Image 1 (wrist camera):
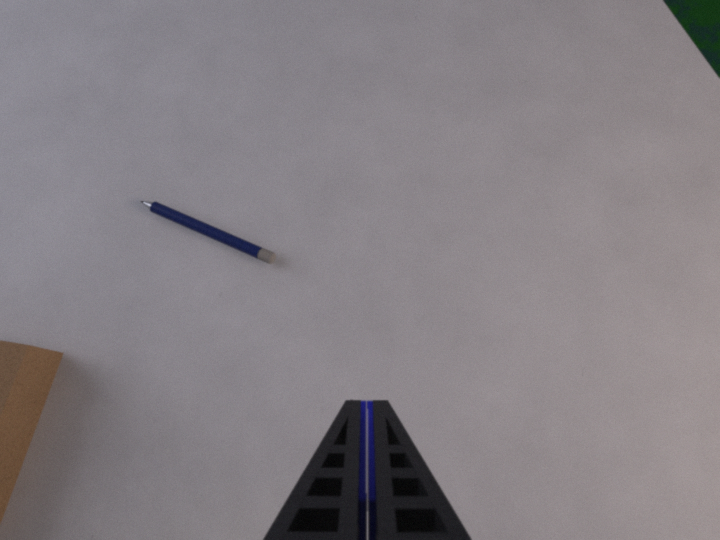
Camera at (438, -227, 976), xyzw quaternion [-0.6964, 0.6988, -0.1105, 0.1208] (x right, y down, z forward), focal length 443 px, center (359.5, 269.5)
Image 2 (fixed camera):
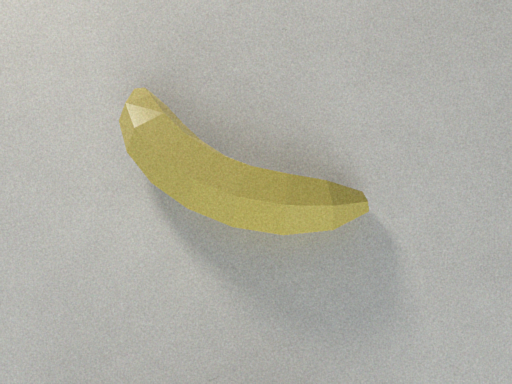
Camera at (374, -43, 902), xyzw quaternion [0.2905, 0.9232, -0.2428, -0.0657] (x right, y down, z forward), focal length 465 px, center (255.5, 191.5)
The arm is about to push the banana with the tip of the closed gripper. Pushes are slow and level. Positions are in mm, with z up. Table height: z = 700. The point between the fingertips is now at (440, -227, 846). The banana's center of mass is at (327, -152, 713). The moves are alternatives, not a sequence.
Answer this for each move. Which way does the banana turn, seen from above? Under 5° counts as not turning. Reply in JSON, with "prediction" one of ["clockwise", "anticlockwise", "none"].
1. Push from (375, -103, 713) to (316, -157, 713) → {"prediction": "anticlockwise"}
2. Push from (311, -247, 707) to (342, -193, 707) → {"prediction": "anticlockwise"}
